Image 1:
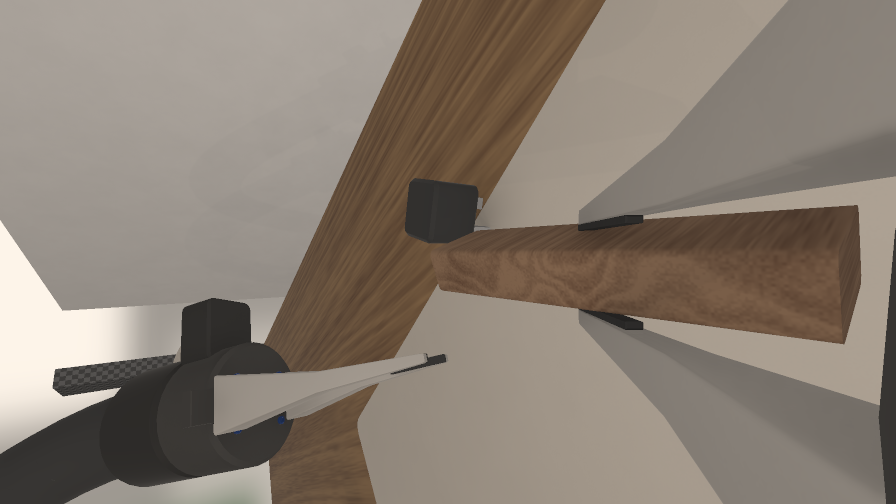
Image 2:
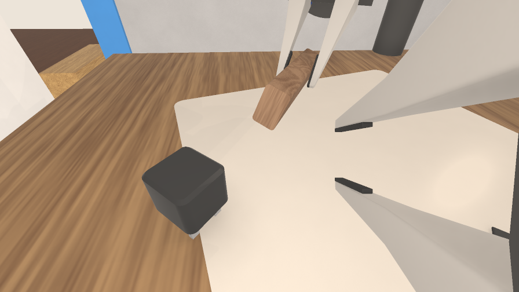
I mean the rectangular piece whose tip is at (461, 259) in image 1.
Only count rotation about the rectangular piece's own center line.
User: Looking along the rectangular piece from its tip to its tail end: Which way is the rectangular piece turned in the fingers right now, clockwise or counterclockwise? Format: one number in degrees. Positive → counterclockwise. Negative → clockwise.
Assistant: -20
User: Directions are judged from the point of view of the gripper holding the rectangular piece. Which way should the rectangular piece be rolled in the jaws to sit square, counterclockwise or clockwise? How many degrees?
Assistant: Clockwise, 20°
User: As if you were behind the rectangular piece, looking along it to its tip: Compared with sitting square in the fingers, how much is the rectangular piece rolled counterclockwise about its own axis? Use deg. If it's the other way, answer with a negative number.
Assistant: 20
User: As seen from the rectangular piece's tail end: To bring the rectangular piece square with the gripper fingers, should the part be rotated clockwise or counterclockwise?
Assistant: Clockwise
